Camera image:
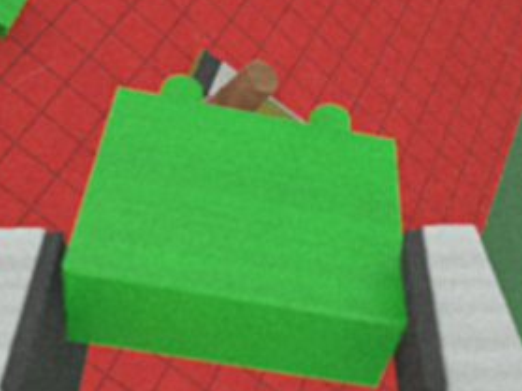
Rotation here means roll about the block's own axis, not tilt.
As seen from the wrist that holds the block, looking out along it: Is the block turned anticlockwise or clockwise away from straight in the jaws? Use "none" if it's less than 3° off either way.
clockwise

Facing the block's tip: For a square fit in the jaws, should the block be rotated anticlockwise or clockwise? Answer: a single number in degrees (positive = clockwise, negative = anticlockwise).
12

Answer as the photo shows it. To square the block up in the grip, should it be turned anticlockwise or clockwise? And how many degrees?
anticlockwise, 12°

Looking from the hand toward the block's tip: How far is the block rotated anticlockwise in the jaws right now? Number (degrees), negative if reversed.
-12
